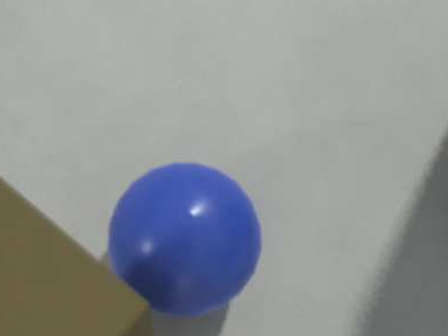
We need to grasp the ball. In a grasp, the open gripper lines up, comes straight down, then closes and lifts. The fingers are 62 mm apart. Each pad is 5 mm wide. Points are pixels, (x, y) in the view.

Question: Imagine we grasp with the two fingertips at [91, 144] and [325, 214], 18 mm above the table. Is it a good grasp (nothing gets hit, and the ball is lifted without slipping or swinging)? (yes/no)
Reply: no
